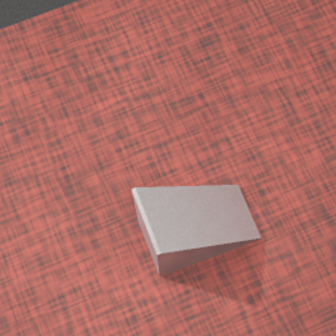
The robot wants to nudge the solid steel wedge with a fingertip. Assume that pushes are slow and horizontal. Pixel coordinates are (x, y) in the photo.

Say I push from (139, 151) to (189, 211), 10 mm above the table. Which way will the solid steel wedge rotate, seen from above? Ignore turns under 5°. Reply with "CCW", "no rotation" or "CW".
CW
